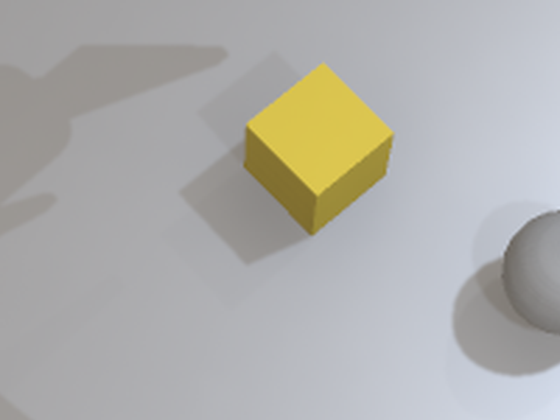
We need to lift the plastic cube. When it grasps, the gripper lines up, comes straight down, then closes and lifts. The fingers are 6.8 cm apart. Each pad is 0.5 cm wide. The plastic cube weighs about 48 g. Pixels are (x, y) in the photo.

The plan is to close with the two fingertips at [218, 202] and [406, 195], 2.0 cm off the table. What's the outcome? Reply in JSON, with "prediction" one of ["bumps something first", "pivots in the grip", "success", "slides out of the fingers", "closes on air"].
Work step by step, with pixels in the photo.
Way in: clear.
The fingers overlap it by 1.8 cm from their tips.
They meet a corner or a slope.
That's too steep for friction to hold.
Answer: {"prediction": "slides out of the fingers"}
